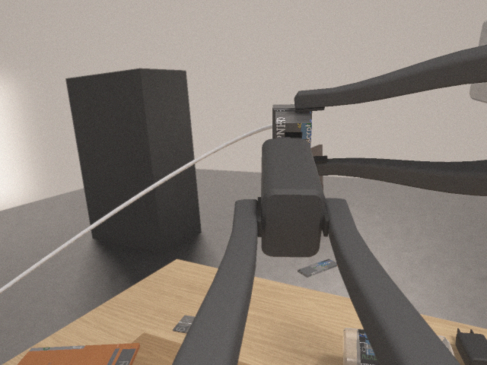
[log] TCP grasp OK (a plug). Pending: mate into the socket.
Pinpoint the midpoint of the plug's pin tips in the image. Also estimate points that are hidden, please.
(282, 151)

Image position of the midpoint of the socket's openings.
(292, 147)

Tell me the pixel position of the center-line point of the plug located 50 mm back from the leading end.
(290, 215)

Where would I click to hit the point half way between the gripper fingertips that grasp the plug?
(289, 204)

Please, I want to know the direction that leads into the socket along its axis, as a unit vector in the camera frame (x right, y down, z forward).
[0.08, -0.50, 0.86]

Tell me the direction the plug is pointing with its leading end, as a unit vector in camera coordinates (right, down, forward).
[0.04, -0.50, 0.87]

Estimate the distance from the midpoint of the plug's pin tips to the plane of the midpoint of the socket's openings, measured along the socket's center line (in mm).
9.0 mm

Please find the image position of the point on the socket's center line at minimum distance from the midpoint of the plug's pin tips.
(293, 155)

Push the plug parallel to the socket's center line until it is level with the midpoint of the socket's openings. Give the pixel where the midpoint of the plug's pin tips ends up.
(282, 143)

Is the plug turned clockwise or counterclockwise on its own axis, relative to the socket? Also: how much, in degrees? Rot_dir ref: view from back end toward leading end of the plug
clockwise, 2 degrees

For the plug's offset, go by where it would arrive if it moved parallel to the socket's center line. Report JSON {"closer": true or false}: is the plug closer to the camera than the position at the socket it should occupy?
{"closer": true}

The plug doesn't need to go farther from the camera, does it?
Yes, it does.

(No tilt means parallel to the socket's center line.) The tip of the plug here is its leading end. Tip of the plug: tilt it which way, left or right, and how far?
3° to the right

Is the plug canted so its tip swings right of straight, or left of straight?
Left
